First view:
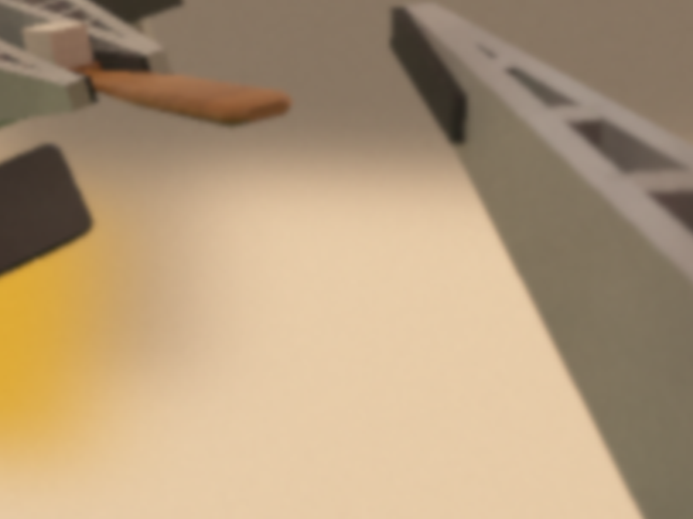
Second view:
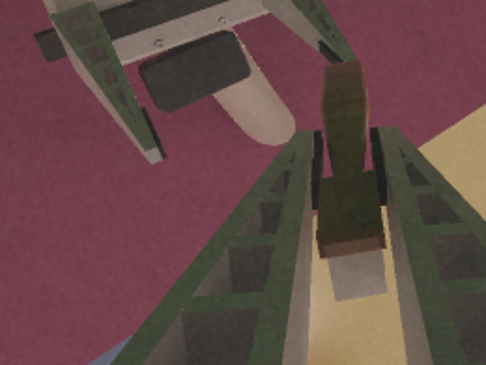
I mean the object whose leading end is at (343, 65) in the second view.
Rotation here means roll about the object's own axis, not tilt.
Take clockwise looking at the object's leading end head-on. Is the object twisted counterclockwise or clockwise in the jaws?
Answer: clockwise
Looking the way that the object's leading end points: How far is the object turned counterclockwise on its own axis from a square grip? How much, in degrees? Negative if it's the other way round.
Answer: 7
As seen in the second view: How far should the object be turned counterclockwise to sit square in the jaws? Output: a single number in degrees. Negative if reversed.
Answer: -7
